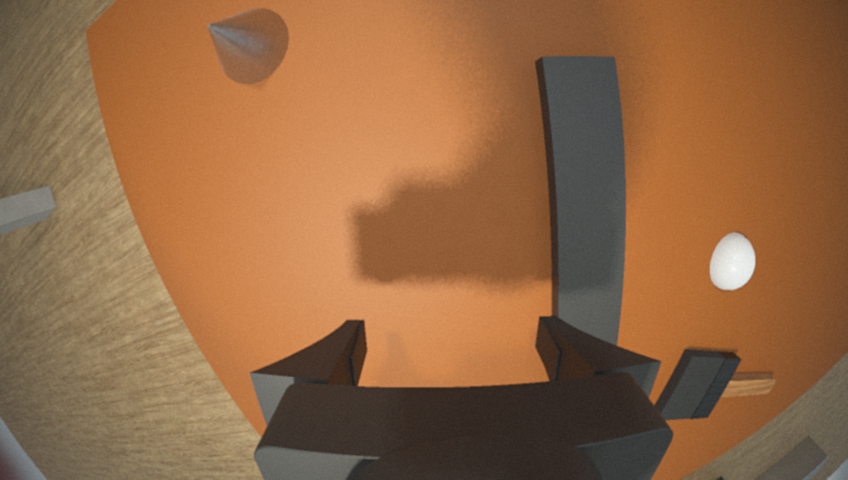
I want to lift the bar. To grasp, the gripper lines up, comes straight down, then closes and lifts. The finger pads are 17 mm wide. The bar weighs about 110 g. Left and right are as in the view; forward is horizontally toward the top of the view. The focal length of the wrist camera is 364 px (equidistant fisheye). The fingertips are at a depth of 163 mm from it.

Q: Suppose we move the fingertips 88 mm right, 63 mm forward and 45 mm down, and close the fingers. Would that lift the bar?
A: Yes.
